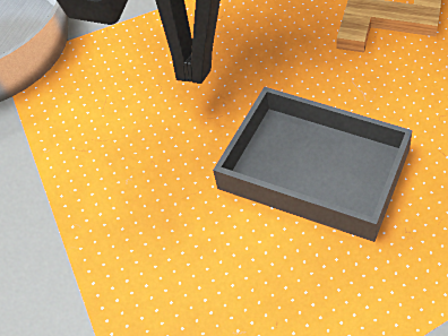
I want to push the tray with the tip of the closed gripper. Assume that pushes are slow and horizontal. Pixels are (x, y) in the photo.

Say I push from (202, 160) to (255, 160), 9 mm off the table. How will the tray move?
It slides along with almost no turn.
